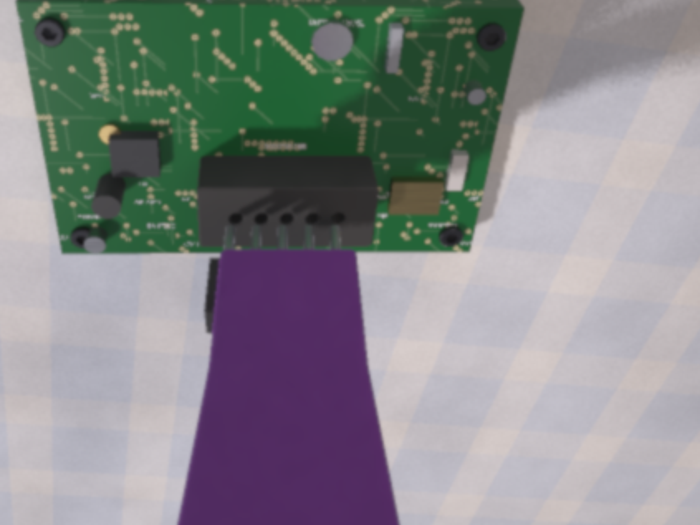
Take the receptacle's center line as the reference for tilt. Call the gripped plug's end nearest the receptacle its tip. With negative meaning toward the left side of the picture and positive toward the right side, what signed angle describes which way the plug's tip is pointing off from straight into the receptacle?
+3°
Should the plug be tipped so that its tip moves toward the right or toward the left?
Its tip should move toward the left.
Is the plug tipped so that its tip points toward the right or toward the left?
Its tip points toward the right.
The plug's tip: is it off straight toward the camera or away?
Toward, by 5°.
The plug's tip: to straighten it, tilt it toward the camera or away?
Away, by 5°.
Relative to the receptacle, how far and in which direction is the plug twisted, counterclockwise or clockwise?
It's twisted 2° counterclockwise.
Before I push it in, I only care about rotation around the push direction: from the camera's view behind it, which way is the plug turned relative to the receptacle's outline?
Counterclockwise
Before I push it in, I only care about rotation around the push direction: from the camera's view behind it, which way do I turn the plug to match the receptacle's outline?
Clockwise
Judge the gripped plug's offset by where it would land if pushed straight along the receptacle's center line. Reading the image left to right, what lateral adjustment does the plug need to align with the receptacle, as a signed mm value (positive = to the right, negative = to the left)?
+1.1 mm
